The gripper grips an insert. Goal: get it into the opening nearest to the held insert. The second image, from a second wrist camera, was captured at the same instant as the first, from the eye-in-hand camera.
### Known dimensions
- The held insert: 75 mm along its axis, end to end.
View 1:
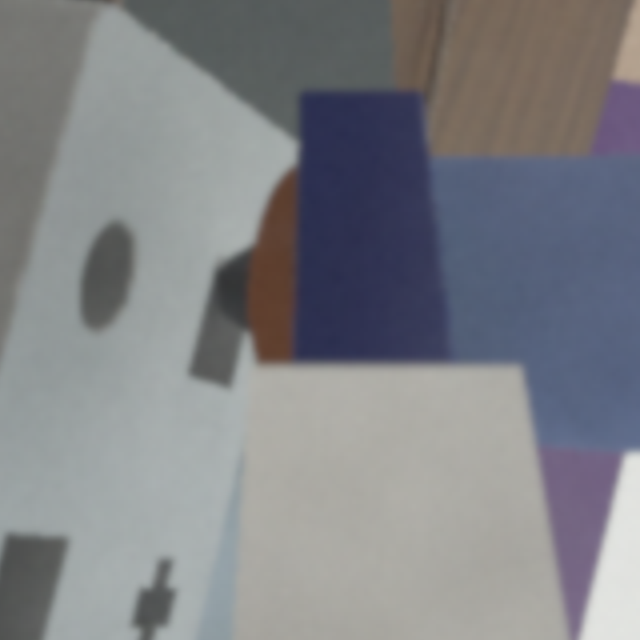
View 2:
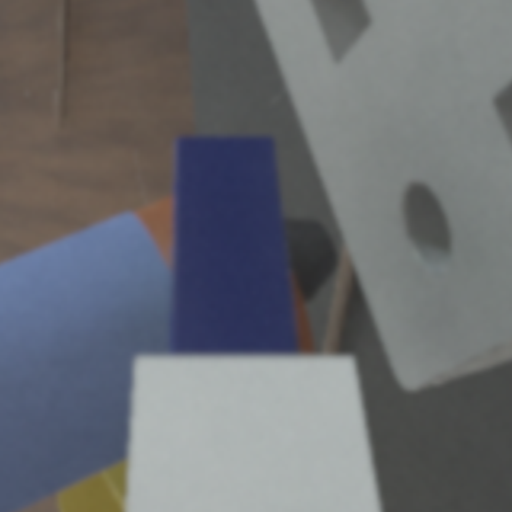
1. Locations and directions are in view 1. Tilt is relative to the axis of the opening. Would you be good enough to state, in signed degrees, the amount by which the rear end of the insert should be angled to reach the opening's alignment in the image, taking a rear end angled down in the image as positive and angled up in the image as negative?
+9°

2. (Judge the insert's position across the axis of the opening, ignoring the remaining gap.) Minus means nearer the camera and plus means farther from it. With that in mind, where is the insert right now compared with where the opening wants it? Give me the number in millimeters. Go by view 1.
+1 mm

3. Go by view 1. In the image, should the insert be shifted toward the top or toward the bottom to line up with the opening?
Toward the bottom

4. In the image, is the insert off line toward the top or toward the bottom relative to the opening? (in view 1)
Toward the top

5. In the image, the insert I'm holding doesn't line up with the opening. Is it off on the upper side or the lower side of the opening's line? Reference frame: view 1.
upper

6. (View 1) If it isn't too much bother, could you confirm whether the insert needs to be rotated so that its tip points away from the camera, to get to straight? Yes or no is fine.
No

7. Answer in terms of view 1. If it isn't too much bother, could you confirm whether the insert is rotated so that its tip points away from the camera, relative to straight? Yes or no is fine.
Yes

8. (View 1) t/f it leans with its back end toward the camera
true
